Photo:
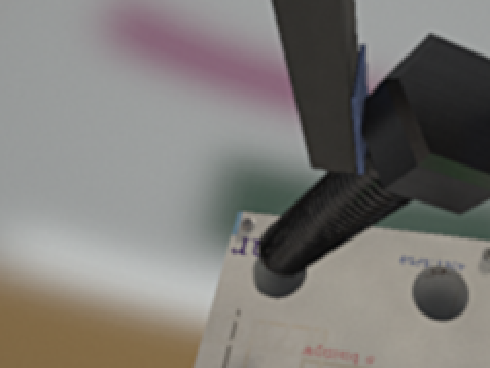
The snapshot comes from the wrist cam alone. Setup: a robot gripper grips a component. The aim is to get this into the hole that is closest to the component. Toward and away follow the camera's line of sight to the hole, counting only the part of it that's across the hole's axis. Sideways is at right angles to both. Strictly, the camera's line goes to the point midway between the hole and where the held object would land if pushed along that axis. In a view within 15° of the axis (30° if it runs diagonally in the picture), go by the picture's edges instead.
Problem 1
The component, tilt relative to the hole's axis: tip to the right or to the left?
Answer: Left
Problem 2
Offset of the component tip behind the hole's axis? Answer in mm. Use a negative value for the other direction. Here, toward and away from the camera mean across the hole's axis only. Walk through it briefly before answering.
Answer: Tip at [283, 250], hole at [279, 271]
Gap along the axis ≈ 15.4 mm
Pushed straight in, it lands at [289, 266]
Its miss has a component of 0.9 px away from the viewer
Scale that way ≈ 2.47 px/mm
Offset = 0.9 / 2.47 = 0.4 mm
=> 0.4
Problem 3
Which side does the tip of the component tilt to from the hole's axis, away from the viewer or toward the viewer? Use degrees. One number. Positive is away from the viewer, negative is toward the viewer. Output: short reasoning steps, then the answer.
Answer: Tip at [283, 250]
50 mm back along its center line: [338, 207]
If it were straight, that would be at [259, 180]
The difference has a component of 43.3 px toward the viewer
At about 3.05 px/mm, that's 43.3 / 3.05 = 14.2 mm
Its tail end leans asin(14.2 / 50) = 16° that way, so its tip points away from the viewer
=> 16
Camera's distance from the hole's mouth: 22.8 cm
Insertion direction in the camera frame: [0.05, 0.56, 0.83]
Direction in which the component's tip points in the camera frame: [-0.40, 0.40, 0.82]
